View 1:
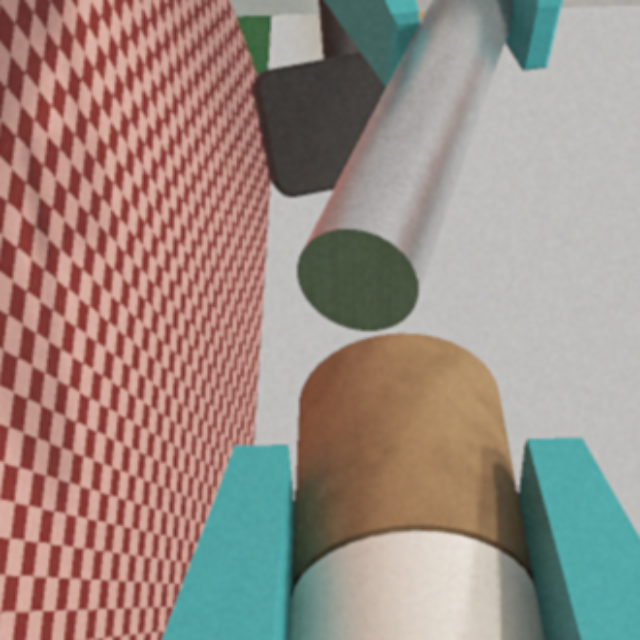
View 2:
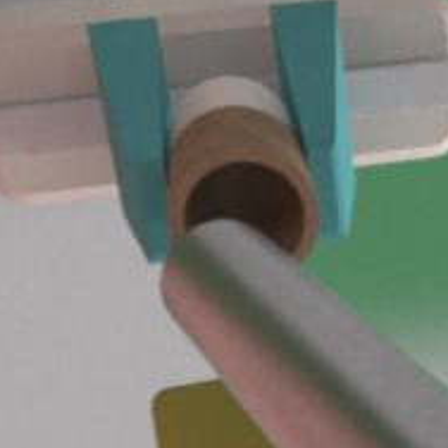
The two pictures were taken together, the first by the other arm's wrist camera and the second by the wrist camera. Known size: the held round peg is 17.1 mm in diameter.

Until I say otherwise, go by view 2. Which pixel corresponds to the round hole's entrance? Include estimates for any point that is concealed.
(244, 219)
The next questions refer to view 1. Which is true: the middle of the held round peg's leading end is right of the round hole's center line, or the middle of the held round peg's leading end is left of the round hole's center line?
left
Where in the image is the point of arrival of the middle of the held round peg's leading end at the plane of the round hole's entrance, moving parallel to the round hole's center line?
(360, 410)
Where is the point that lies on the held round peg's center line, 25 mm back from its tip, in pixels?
(397, 187)
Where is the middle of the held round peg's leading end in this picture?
(357, 281)
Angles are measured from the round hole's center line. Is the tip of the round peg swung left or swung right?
It's swung left.
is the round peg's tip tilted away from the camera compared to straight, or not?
no
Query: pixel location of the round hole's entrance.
(398, 408)
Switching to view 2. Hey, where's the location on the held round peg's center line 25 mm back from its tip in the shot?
(282, 341)
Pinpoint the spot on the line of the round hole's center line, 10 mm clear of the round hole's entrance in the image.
(248, 241)
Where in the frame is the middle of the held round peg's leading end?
(221, 280)
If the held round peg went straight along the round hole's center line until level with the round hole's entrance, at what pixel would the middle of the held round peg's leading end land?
(216, 223)
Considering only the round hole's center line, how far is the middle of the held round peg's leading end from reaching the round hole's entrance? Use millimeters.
24 mm
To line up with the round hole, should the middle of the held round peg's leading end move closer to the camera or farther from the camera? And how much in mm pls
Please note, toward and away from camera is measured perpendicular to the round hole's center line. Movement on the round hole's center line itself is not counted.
0 mm
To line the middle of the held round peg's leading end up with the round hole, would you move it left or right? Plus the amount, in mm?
4 mm right
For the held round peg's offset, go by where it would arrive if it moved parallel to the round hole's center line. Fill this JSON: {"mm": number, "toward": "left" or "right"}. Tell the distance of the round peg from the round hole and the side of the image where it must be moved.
{"mm": 4, "toward": "right"}
